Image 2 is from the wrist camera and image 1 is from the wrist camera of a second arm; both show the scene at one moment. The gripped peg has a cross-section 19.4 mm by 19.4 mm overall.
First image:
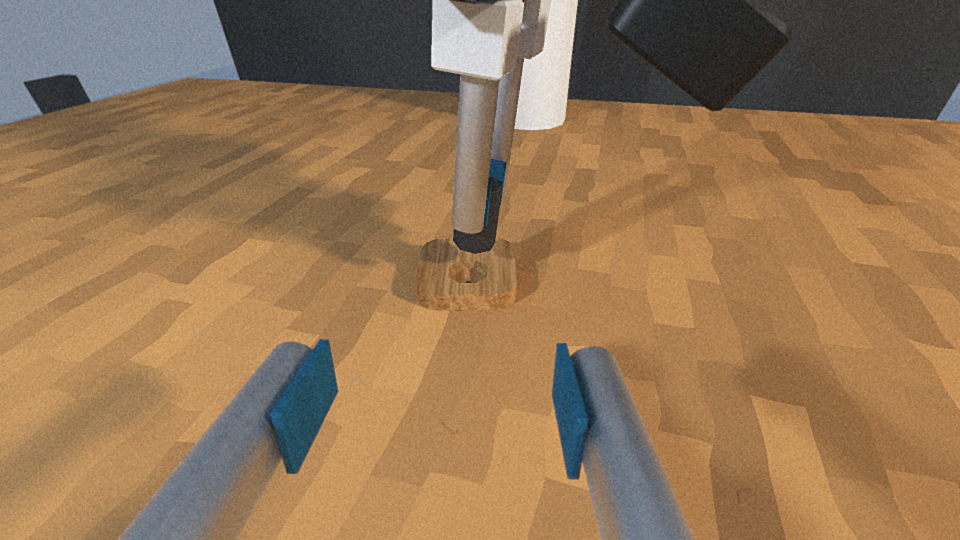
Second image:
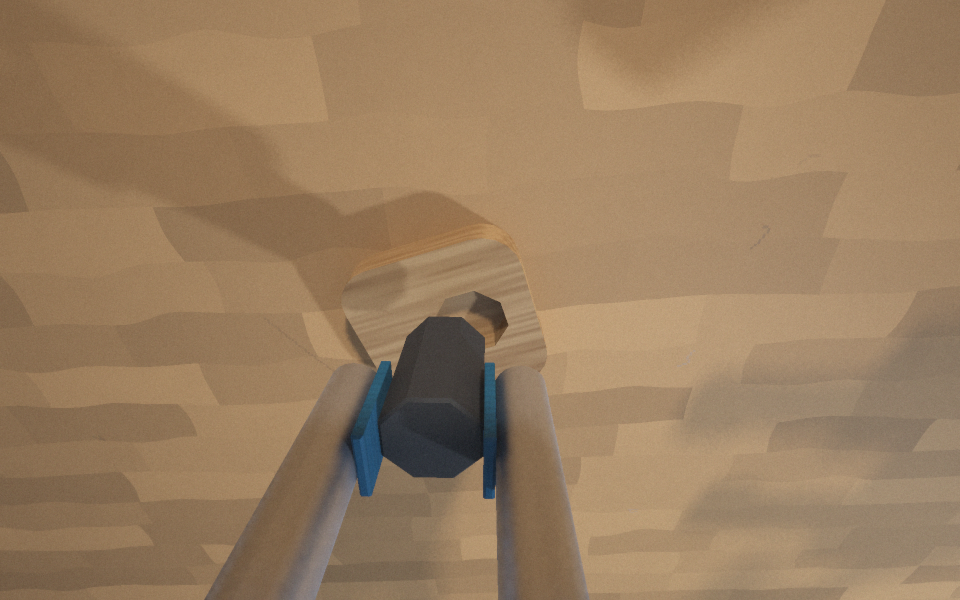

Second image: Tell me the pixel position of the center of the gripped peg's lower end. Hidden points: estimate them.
x=446, y=349

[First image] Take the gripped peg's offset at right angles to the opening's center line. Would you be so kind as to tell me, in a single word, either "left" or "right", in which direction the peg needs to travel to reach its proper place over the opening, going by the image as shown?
left

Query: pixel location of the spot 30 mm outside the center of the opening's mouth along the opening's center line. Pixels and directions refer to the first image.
x=465, y=219

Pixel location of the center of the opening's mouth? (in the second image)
x=471, y=323

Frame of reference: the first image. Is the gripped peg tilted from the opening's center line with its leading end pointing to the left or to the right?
left

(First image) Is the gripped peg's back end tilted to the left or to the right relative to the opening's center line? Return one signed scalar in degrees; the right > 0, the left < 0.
6

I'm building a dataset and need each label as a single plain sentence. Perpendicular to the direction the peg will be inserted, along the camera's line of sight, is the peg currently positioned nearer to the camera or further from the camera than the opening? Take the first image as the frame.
It is positioned further from the camera.

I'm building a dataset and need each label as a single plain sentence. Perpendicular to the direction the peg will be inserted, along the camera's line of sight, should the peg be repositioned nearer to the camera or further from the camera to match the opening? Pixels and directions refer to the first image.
It should be repositioned nearer to the camera.

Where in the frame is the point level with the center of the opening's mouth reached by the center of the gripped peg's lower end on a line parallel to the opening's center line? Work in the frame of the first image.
x=474, y=265

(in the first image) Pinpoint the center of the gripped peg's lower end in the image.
x=474, y=242

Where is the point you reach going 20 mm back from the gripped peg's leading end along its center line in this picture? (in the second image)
x=438, y=400

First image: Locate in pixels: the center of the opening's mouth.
x=468, y=271

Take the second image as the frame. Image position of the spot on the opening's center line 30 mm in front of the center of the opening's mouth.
x=469, y=400

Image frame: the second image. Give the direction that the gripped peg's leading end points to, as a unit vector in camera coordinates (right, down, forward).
[0.02, -0.43, 0.90]

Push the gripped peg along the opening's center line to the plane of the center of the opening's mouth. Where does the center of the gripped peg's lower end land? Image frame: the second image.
x=449, y=319
